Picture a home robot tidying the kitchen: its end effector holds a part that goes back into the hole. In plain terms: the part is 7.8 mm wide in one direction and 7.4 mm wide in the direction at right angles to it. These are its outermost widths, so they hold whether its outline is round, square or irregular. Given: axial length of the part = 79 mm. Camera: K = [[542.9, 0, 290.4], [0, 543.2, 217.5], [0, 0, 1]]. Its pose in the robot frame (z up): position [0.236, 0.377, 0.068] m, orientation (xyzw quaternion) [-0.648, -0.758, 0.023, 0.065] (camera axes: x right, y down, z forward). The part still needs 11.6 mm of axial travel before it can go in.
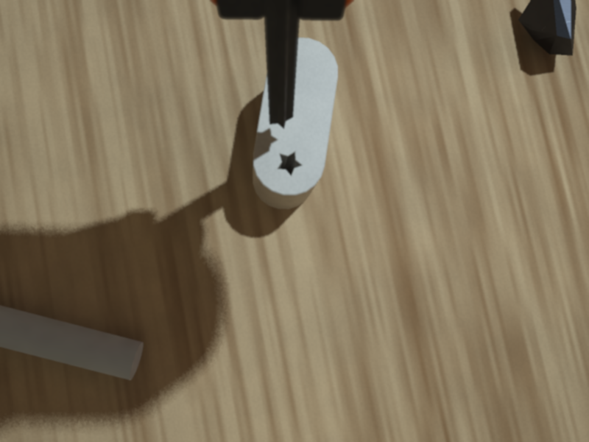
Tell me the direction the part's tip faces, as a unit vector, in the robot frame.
[0.07, 0.06, -1.00]
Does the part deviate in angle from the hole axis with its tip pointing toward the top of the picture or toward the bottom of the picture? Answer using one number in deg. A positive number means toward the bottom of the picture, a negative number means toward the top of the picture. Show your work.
Tip at (280, 117)
50 mm back along its center line: (280, 32)
If it were straight, that would be at (291, 49)
The difference has a component of 16.8 px toward the top of the picture
At about 4.31 px/mm, that's 16.8 / 4.31 = 3.9 mm
Its upper end leans asin(3.9 / 50) = 4° that way, so its tip points toward the bottom of the picture
=> 4
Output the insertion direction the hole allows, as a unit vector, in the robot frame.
[0.00, 0.00, -1.00]
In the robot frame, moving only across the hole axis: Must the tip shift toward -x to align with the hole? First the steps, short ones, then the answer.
Move to the right ≈ 3.6 mm, along [-0.15, 0.99, 0.00]
Move toward the bottom of the picture ≈ 11.7 mm, along [0.99, 0.15, 0.00]
x: 3.6 × -0.15 + 11.7 × 0.99 = 11.0 mm
=> no
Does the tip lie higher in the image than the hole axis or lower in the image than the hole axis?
higher
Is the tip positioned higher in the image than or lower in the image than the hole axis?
higher
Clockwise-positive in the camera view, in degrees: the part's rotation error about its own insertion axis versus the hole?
-8°
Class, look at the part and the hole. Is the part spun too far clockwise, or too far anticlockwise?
anticlockwise
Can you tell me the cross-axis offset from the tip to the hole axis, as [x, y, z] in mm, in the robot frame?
[11.1, 5.3, 0.0]
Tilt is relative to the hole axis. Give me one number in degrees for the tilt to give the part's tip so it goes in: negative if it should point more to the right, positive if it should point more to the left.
+3°
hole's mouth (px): (289, 163)
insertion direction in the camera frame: [-0.07, 0.12, 0.99]
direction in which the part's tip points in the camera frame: [-0.02, 0.20, 0.98]
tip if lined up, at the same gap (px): (291, 154)
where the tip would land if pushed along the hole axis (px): (278, 128)
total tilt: 5 degrees
